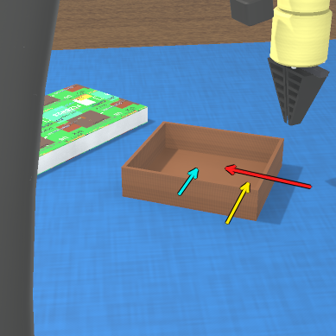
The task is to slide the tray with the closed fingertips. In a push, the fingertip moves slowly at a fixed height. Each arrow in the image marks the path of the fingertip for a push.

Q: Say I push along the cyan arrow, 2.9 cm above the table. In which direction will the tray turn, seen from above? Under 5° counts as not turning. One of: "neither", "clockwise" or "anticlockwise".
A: neither
